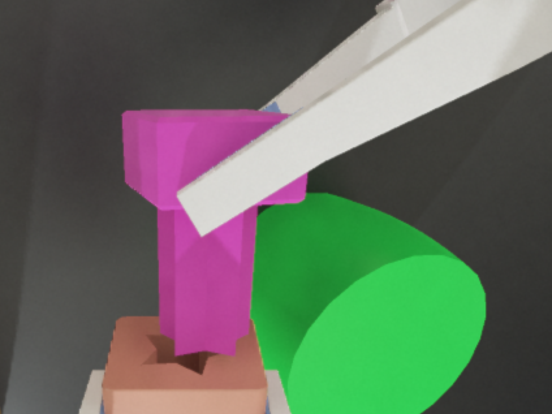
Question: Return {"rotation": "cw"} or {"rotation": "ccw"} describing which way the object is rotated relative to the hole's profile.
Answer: {"rotation": "ccw"}
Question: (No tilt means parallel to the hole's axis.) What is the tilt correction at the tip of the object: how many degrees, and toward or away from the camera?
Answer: 5° away from the camera
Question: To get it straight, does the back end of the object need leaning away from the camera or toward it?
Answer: Toward the camera
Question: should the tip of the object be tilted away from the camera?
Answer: yes
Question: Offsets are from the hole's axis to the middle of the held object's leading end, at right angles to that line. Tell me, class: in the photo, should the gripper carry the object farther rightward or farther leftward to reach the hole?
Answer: It should carry it farther leftward.
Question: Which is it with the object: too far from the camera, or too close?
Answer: Too far from the camera, 3 mm.
